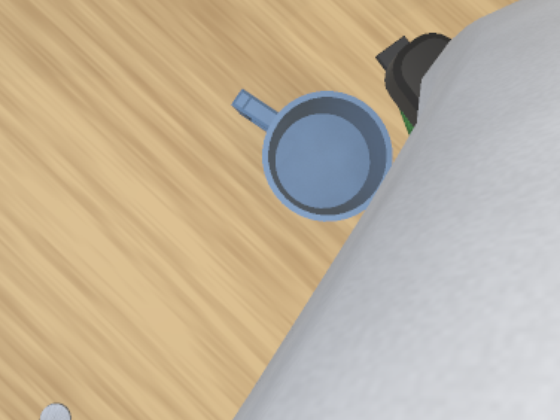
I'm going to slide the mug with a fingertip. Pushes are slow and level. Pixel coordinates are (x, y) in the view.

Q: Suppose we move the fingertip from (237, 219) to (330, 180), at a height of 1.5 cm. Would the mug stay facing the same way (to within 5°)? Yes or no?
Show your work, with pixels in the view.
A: In the view, it goes mostly right.
The center of mass is at (316, 153).
The push's line passes below the center of mass.
Pushing right, below the center of mass, turns it counterclockwise.
Answer: No
